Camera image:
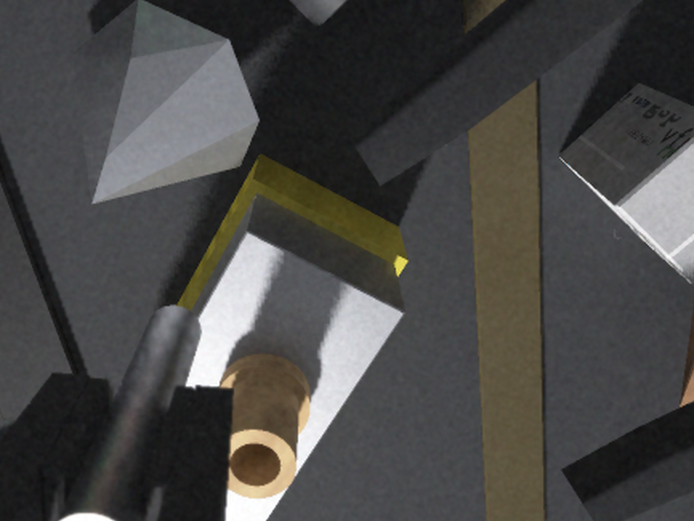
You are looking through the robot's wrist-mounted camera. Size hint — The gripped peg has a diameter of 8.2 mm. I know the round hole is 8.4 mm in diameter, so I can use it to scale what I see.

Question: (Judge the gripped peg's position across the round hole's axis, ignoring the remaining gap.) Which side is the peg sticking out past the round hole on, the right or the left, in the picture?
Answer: left
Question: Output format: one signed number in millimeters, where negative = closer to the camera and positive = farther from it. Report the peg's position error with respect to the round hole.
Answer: -22.3
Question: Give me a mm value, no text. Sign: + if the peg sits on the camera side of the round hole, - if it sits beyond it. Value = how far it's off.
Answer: 22.3
